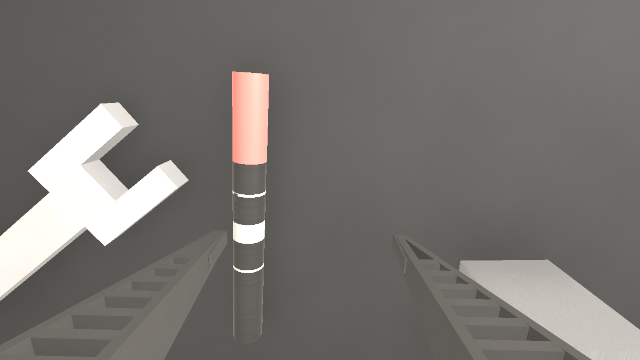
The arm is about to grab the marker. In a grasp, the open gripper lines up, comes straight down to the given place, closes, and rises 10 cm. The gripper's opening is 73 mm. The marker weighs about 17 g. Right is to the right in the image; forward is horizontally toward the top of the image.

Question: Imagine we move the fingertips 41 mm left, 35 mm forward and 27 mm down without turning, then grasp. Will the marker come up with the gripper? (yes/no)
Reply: yes

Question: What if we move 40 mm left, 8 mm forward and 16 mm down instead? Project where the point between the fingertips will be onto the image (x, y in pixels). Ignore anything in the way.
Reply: [228, 207]

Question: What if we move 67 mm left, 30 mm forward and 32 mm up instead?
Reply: [96, 196]

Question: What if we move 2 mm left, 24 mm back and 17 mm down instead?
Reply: [308, 266]
